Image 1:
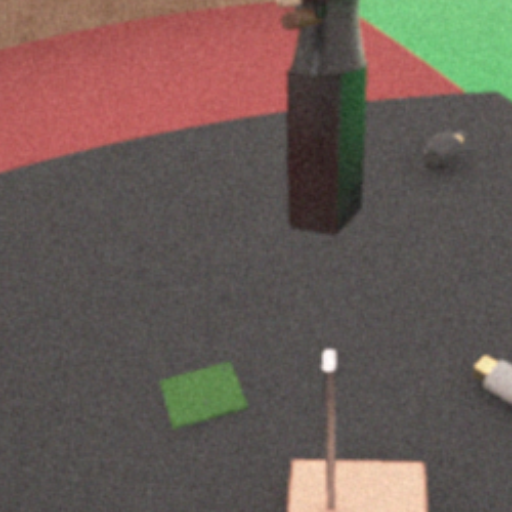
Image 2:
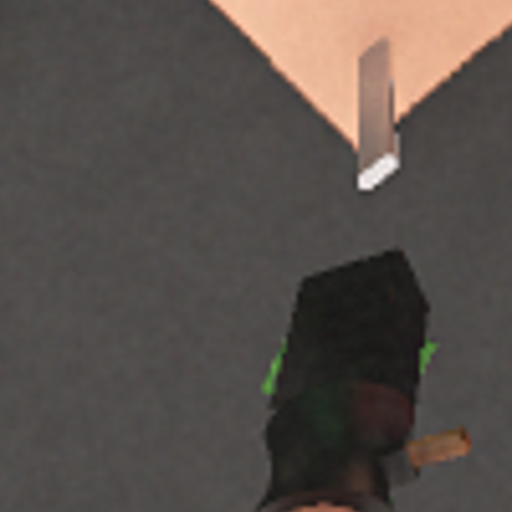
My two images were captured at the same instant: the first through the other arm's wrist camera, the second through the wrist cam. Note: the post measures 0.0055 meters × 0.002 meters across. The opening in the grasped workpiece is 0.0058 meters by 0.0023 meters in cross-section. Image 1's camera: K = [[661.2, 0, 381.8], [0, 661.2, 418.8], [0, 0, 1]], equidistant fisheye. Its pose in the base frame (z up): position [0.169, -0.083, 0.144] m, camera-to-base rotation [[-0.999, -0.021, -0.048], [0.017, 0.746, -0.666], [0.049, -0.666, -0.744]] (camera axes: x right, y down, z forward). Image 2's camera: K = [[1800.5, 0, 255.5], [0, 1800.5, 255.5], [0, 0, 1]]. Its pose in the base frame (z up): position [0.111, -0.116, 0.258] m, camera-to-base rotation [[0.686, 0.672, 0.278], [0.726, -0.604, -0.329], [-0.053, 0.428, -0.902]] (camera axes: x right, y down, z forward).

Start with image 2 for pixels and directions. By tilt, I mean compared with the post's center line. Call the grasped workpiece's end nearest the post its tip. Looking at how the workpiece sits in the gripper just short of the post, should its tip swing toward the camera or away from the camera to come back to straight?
Its tip should swing 5° away from the camera.
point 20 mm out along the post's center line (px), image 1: (328, 267)
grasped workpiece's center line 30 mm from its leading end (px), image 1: (329, 22)
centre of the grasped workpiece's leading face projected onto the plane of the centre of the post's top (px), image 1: (327, 351)
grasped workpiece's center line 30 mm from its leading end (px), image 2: (330, 468)
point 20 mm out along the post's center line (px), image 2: (378, 245)

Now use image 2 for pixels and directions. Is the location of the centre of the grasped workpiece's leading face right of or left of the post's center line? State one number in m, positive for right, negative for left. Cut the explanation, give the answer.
-0.0014
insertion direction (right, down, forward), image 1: [-0.05, 0.67, 0.74]

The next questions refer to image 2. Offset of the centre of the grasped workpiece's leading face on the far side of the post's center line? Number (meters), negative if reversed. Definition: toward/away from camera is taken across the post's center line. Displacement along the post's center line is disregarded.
0.0019

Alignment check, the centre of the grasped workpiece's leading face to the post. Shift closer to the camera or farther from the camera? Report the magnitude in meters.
closer, 0.0019 m
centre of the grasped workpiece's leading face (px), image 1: (326, 218)

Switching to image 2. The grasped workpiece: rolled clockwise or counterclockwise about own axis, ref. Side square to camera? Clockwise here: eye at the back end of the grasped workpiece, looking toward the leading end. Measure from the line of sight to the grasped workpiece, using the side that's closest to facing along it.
counterclockwise
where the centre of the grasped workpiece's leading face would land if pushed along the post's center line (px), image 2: (364, 187)

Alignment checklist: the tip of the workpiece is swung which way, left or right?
right

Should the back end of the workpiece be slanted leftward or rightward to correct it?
It should be slanted rightward.
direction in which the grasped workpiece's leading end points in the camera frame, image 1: [-0.05, 0.76, 0.65]

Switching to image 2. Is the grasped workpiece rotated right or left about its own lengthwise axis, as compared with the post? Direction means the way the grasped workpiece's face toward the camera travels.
right

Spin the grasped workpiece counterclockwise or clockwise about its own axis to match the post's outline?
counterclockwise
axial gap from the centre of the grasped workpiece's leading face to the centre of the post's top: 0.0275 m
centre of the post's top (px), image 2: (376, 172)
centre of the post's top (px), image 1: (329, 360)
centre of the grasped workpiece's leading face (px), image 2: (365, 292)

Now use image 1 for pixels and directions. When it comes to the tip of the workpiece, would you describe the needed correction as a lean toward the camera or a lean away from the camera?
Away

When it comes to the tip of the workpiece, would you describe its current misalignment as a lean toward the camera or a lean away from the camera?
Toward
